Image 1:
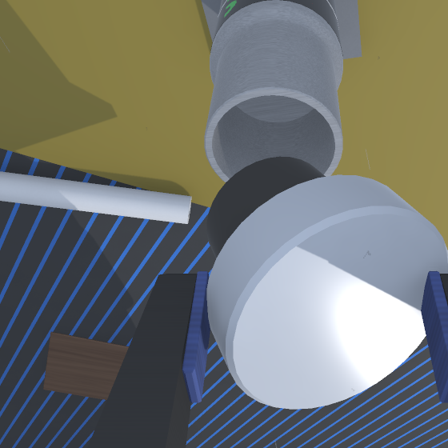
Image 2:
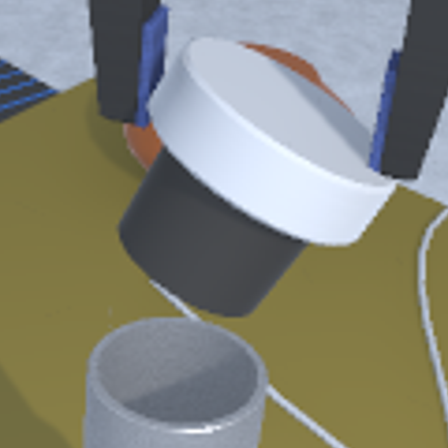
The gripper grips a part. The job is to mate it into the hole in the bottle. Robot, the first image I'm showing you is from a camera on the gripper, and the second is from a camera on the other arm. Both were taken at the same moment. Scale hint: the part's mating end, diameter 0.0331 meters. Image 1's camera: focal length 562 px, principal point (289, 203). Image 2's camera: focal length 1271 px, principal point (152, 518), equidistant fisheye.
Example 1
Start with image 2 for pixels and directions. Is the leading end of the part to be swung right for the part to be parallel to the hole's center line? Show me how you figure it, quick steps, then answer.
Leading end at (188, 262)
30 mm back along its center line: (272, 141)
If it were straight, that would be at (203, 126)
The difference has a component of 70.9 px right
At about 5.53 px/mm, that's 70.9 / 5.53 = 12.8 mm
Its tail end leans asin(12.8 / 30) = 25° that way, so its leading end points left
Final answer: yes
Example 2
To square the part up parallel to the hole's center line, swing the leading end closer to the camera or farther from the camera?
farther
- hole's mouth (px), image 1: (273, 148)
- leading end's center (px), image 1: (270, 217)
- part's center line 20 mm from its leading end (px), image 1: (306, 265)
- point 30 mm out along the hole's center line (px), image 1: (270, 226)
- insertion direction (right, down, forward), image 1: [0.00, -0.68, 0.74]
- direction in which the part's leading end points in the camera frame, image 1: [-0.40, -0.48, 0.78]
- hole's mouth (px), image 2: (178, 370)
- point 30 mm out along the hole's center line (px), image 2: (190, 249)
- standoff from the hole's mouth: 26.9 mm
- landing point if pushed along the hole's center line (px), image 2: (177, 370)
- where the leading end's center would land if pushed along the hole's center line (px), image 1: (273, 148)
